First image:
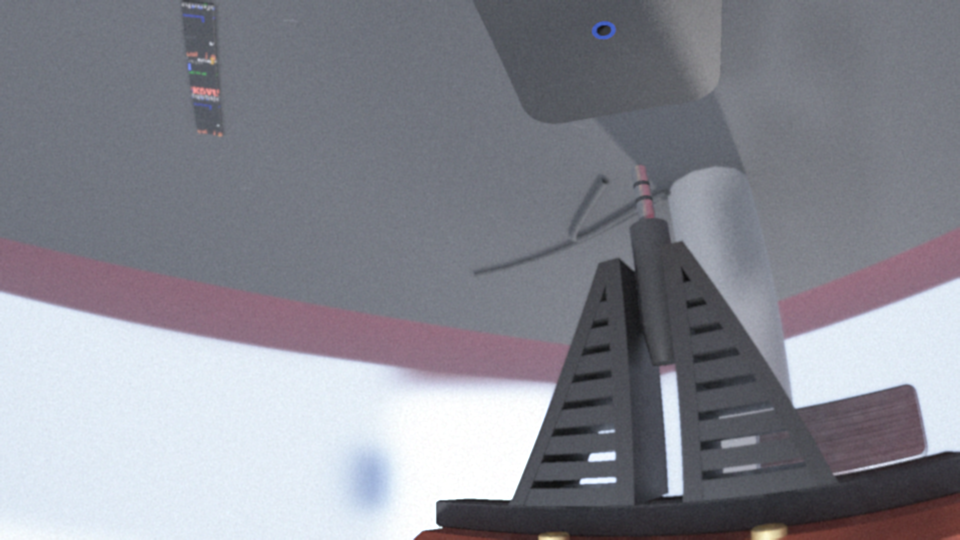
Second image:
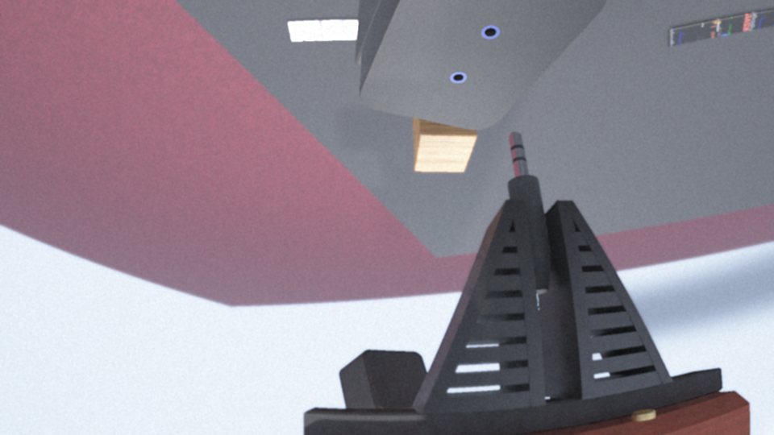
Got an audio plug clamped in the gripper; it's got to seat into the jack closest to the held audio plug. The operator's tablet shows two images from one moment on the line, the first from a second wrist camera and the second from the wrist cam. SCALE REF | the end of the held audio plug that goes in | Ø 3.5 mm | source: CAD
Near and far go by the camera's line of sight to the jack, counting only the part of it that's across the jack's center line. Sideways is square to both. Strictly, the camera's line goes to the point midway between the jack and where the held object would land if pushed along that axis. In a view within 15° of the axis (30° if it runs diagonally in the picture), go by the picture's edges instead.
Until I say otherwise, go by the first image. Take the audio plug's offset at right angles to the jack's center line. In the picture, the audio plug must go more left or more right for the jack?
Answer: More left

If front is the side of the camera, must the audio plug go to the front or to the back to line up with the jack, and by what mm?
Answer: To the front, 2 mm.

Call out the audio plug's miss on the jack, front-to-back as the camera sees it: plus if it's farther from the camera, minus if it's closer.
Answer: +2 mm
